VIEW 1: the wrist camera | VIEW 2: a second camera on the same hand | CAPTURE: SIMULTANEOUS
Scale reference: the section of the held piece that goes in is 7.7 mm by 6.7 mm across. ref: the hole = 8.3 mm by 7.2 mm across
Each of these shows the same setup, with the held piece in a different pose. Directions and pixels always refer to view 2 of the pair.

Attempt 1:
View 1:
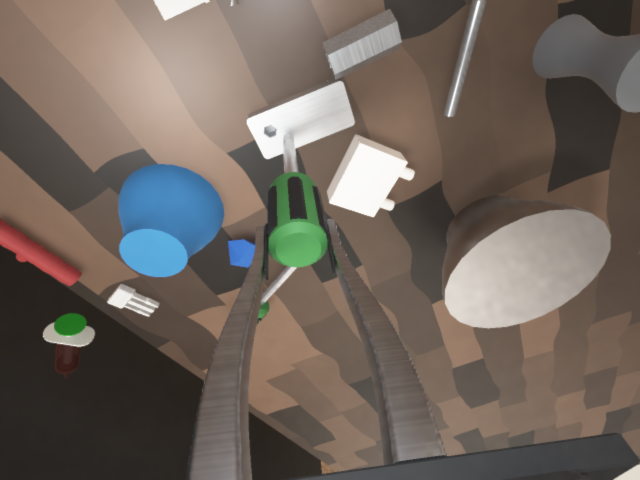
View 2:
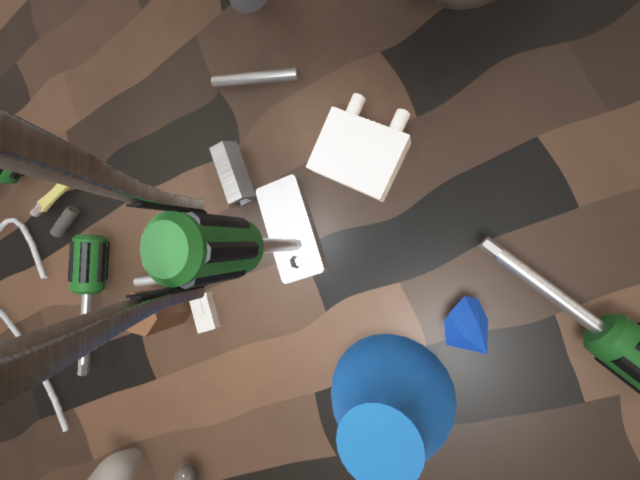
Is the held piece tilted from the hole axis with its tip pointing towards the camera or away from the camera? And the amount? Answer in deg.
1° away
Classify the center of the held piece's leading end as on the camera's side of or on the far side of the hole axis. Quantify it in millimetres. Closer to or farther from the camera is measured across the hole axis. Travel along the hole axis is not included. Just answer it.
5 mm to the camera's side

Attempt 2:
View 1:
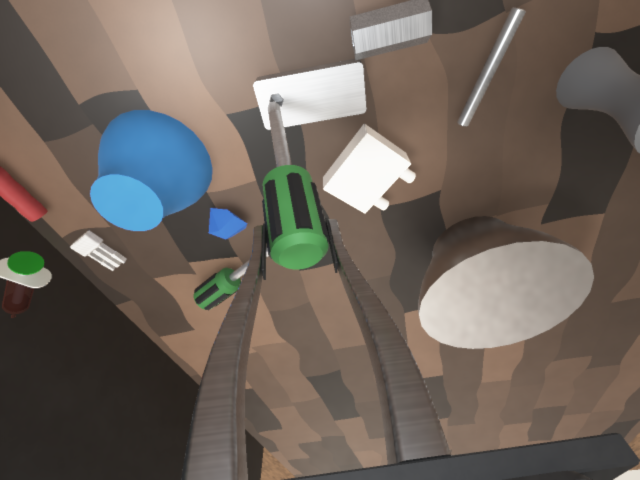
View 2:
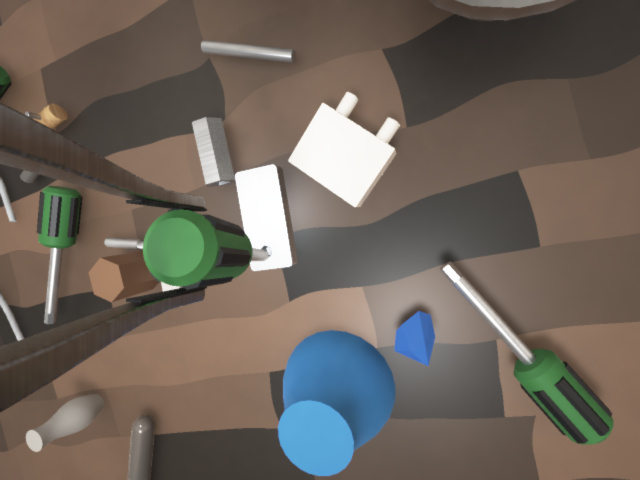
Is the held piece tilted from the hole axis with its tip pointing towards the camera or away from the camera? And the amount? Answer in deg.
14° away
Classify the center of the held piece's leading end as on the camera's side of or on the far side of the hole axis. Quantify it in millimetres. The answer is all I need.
1 mm to the camera's side
